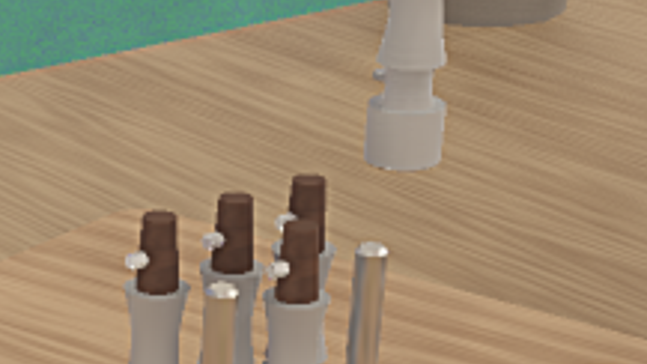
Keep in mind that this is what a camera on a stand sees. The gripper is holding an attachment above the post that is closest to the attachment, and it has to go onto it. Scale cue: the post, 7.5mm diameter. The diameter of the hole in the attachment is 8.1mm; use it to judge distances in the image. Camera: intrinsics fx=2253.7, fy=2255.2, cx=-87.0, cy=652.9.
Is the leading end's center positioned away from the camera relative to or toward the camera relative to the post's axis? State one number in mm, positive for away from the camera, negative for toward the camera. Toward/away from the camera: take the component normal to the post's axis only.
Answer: 2.8
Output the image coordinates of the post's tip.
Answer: x=372, y=246
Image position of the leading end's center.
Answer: x=401, y=159
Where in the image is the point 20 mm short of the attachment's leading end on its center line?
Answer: x=410, y=70
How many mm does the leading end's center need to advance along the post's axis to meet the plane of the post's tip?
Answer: 19.6 mm
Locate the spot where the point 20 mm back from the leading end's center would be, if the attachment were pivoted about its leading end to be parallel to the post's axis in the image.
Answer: x=410, y=70
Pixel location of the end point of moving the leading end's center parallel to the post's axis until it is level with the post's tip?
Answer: x=393, y=243
